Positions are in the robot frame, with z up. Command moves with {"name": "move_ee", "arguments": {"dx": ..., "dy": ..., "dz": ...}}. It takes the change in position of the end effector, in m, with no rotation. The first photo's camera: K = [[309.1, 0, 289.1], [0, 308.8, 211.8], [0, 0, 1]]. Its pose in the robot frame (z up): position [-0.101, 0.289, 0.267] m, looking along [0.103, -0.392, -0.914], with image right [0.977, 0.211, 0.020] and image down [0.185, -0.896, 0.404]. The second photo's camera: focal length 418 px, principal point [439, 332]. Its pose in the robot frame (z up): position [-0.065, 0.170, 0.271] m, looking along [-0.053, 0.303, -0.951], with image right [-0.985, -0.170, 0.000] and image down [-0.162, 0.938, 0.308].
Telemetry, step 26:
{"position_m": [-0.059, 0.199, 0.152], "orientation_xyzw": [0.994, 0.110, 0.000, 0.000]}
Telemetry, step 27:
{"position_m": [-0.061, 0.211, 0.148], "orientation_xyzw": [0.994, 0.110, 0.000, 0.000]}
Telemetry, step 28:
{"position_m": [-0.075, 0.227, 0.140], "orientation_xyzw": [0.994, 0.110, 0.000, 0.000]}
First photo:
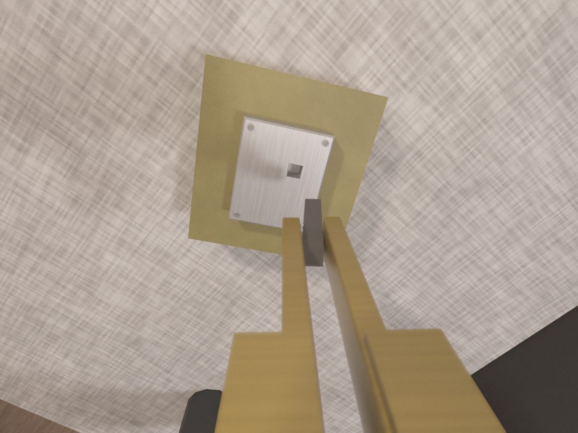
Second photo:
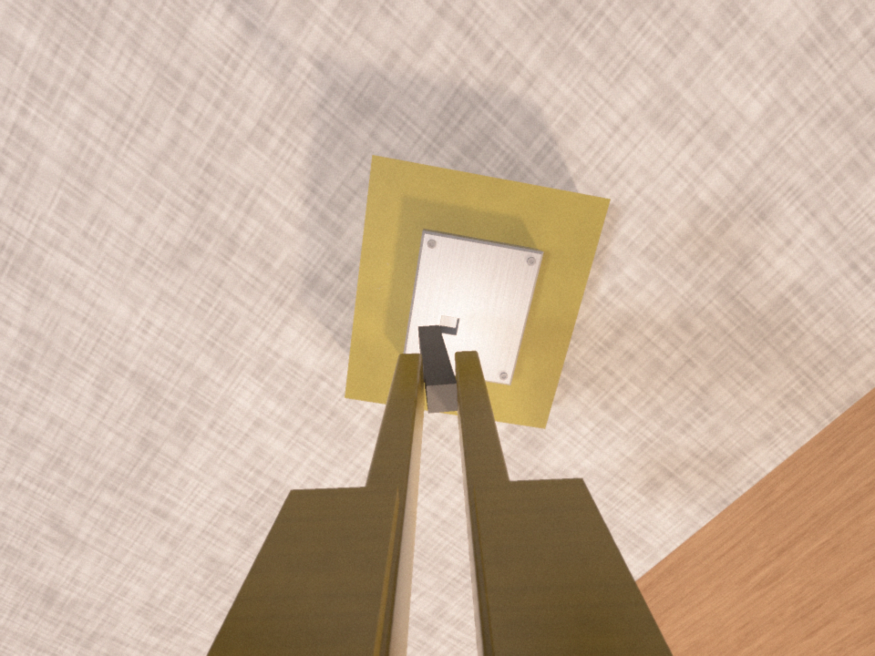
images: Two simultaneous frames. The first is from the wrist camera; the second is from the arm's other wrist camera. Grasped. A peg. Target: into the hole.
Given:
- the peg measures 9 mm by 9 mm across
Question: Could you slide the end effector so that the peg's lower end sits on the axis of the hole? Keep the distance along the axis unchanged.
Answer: {"name": "move_ee", "arguments": {"dx": -0.011, "dy": 0.007, "dz": 0.000}}

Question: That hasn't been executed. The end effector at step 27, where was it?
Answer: [-0.061, 0.211, 0.148]

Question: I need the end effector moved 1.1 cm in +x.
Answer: {"name": "move_ee", "arguments": {"dx": 0.011, "dy": 0.000, "dz": 0.000}}
